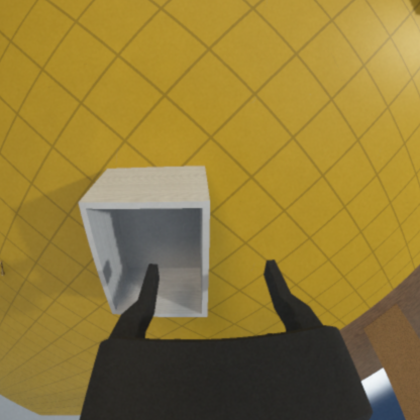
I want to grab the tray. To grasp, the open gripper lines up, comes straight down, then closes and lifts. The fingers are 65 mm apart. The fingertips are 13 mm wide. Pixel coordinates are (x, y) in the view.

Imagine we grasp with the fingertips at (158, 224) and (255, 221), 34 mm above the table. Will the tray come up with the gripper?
Yes
